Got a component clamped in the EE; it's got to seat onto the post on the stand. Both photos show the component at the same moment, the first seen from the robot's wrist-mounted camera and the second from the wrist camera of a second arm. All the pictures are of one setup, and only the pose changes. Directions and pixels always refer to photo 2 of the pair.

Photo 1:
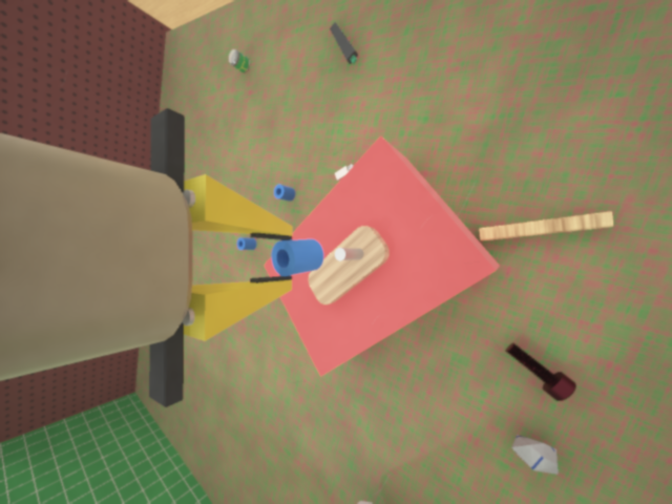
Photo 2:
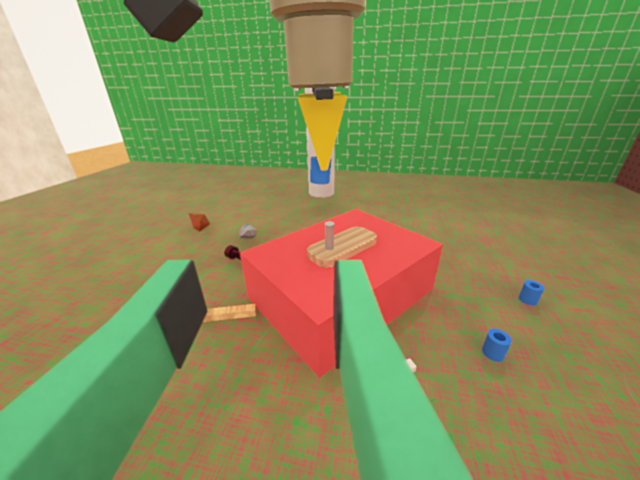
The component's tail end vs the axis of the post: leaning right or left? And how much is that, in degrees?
right, 4 degrees
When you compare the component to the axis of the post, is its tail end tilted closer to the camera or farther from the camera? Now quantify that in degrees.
farther, 5 degrees
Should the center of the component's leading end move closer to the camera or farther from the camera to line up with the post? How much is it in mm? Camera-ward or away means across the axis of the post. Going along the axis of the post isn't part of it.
farther, 0.9 mm
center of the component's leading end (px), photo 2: x=319, y=182
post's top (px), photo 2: x=329, y=223
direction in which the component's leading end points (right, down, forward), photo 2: [-0.06, 0.92, 0.39]

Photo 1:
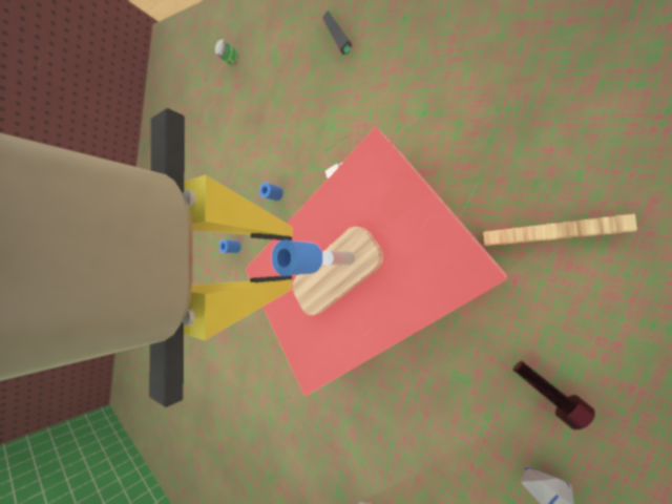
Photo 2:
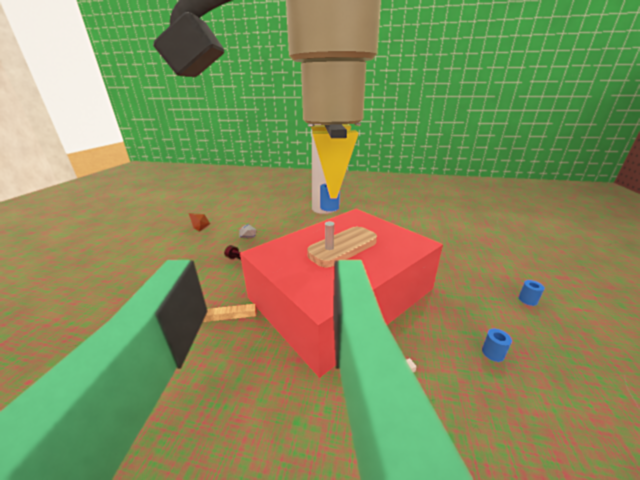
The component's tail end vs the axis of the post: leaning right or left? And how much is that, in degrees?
0 degrees
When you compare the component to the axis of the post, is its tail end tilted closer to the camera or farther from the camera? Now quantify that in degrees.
0 degrees
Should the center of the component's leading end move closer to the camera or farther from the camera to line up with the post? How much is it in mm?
0.0 mm
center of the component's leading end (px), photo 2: x=329, y=207
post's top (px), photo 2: x=329, y=223
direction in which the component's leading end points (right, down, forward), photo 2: [0.01, 0.88, 0.47]

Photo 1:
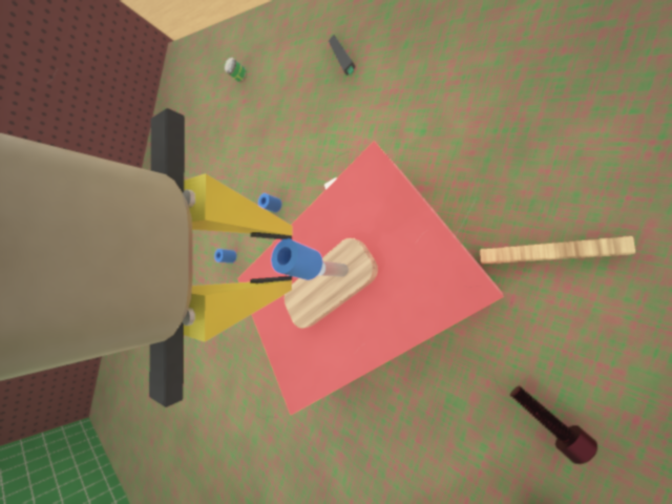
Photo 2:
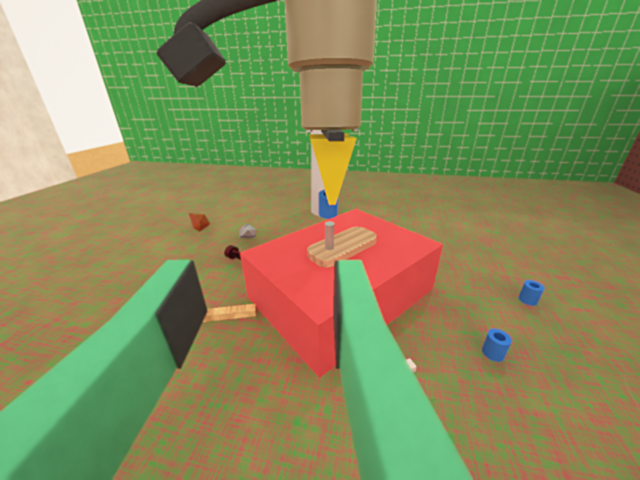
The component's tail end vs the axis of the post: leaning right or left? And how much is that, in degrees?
0 degrees
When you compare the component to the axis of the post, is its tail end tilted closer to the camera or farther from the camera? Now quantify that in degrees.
closer, 8 degrees
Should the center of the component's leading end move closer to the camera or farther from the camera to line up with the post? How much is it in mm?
farther, 1.6 mm
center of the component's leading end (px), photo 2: x=328, y=213
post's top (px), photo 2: x=329, y=223
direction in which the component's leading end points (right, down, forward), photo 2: [0.01, 0.81, 0.59]

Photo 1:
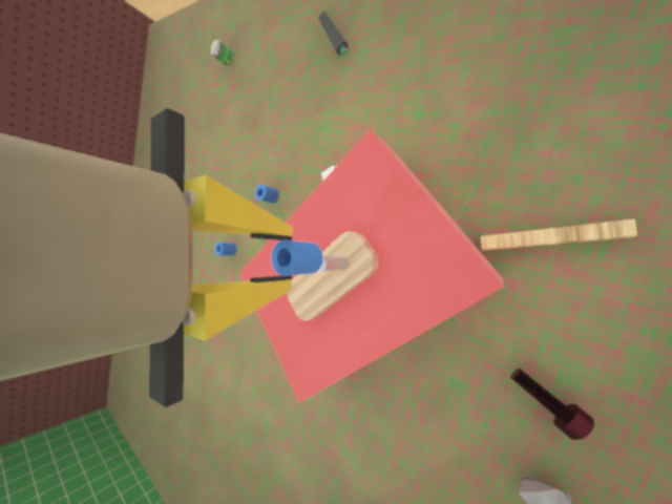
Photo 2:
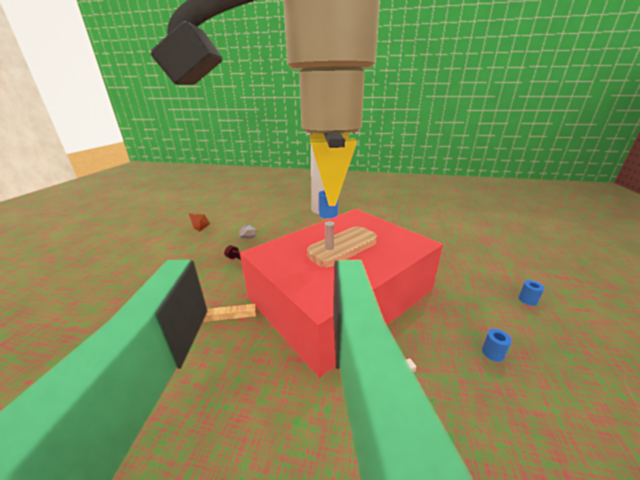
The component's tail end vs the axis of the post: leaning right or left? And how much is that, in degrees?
0 degrees
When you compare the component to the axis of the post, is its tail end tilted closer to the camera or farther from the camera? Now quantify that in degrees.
0 degrees
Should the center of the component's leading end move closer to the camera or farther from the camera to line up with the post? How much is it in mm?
farther, 3.7 mm
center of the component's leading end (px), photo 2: x=328, y=214
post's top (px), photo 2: x=329, y=223
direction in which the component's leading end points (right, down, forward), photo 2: [0.01, 0.88, 0.47]
